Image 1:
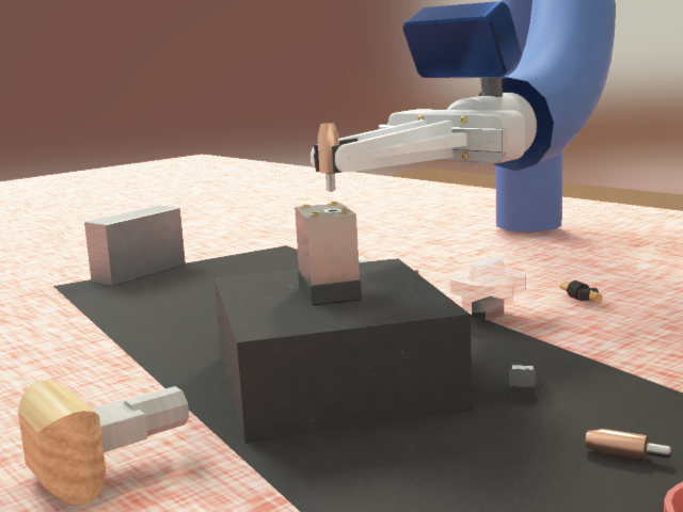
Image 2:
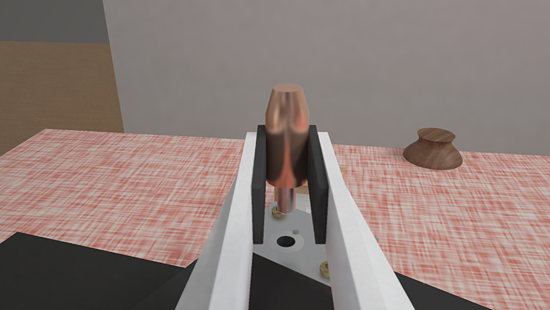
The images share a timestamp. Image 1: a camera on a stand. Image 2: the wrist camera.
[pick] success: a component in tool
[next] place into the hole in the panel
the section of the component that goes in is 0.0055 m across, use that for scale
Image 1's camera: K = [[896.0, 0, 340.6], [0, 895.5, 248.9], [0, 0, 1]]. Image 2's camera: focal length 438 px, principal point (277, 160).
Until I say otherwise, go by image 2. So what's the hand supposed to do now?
It's lined up and straight, so guide it straight in.
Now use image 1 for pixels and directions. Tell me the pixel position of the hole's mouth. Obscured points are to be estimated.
(332, 210)
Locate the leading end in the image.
(331, 191)
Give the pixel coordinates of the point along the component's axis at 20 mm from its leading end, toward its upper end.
(329, 155)
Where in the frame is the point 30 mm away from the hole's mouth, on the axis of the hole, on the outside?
(329, 157)
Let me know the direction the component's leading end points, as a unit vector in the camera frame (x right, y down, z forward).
[0.05, 0.97, 0.23]
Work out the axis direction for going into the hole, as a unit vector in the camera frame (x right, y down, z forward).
[0.05, 0.97, 0.23]
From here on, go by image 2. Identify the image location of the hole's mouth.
(285, 241)
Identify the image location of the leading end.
(286, 210)
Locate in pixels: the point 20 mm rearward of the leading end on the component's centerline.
(286, 149)
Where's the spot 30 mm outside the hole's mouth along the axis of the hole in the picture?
(286, 153)
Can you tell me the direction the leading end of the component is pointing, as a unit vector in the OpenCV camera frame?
[0.00, 0.90, 0.44]
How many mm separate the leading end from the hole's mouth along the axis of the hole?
11 mm
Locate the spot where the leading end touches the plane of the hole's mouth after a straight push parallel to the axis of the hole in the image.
(286, 241)
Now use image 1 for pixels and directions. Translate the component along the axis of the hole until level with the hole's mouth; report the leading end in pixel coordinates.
(332, 210)
